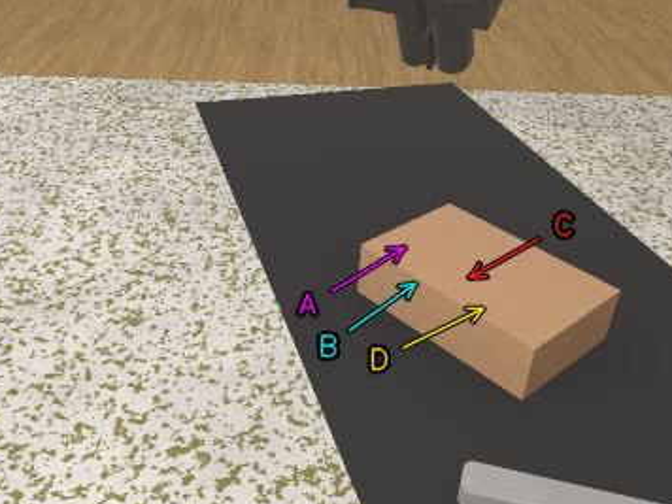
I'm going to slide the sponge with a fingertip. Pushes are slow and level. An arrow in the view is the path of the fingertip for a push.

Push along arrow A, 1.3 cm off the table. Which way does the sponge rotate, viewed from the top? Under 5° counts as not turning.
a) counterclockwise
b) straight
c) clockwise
c
